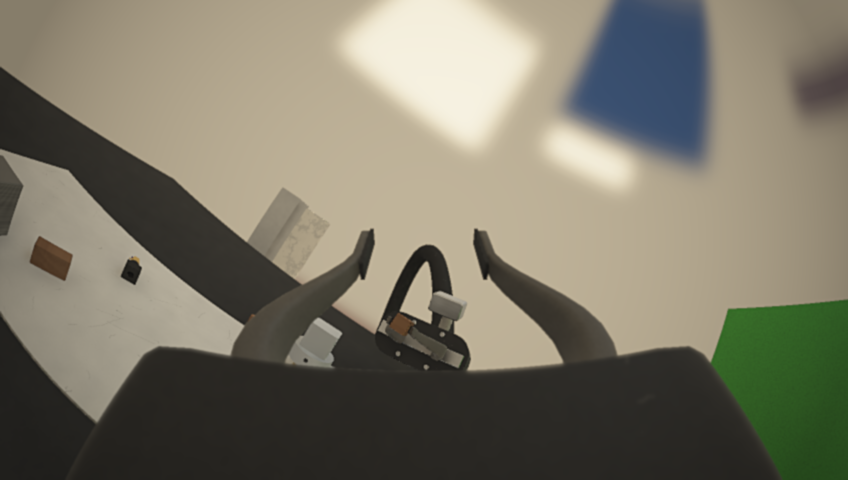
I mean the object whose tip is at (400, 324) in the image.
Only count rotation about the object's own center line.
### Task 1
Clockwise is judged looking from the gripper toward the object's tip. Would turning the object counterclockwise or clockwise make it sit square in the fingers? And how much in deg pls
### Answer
clockwise, 9 degrees
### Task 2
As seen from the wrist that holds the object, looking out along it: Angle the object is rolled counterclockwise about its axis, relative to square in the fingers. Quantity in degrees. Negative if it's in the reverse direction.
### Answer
9
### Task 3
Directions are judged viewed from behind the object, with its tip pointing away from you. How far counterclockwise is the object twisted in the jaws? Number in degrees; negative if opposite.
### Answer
9
